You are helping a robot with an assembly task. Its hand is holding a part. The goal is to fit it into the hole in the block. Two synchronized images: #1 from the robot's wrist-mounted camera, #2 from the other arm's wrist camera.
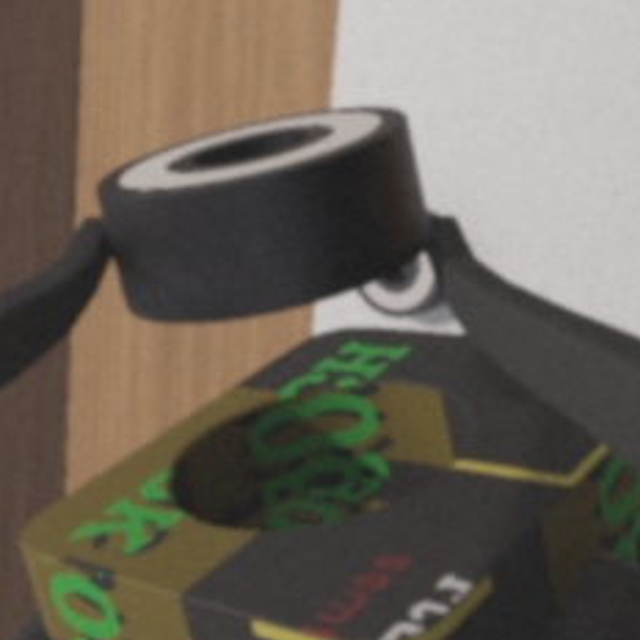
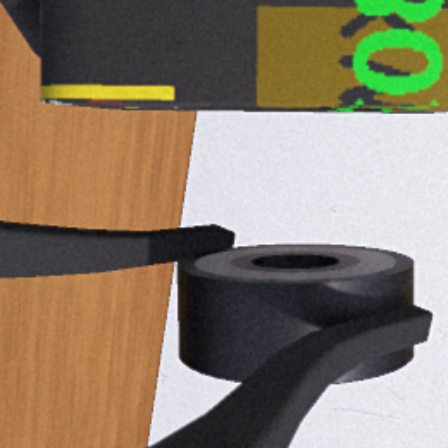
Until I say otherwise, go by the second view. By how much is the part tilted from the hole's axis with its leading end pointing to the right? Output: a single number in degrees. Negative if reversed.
-1
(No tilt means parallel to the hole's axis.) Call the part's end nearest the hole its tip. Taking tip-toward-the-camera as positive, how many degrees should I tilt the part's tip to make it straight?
-2 degrees
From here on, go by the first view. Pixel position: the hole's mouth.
(318, 447)
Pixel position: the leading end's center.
(278, 266)
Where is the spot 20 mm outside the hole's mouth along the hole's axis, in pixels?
(282, 295)
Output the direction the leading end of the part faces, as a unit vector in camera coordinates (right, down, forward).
[0.23, 0.95, 0.20]
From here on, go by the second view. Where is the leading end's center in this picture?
(295, 261)
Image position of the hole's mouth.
(299, 109)
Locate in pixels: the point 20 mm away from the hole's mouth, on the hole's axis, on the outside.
(297, 238)
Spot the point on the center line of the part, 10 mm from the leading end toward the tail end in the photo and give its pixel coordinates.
(295, 324)
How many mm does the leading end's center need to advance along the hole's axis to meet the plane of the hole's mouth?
23.6 mm
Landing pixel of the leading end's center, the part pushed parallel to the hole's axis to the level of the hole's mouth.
(297, 109)
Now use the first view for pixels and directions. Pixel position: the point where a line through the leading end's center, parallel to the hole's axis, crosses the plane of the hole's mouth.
(321, 446)
